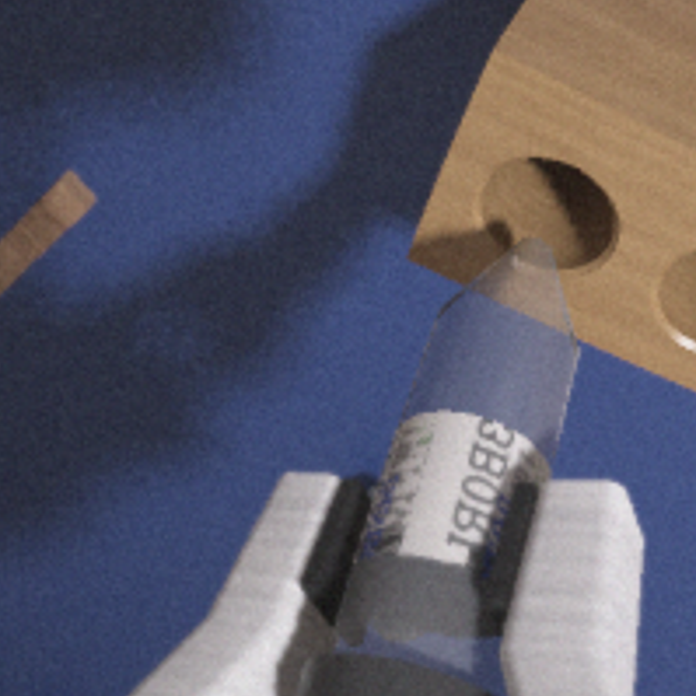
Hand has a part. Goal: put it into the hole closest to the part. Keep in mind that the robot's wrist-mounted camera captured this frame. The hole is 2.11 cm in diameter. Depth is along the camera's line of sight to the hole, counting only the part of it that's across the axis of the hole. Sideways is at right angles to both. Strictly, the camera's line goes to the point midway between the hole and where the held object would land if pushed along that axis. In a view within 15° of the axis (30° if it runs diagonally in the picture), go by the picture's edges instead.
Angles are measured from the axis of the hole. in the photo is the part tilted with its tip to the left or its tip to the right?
left

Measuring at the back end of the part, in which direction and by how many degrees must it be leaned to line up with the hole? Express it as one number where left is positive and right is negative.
+2.9°

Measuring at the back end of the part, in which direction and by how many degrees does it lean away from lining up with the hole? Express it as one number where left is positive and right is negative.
-2.9°

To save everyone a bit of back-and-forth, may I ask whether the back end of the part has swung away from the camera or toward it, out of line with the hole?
Away

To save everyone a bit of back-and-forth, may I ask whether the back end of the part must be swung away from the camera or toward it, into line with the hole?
Toward
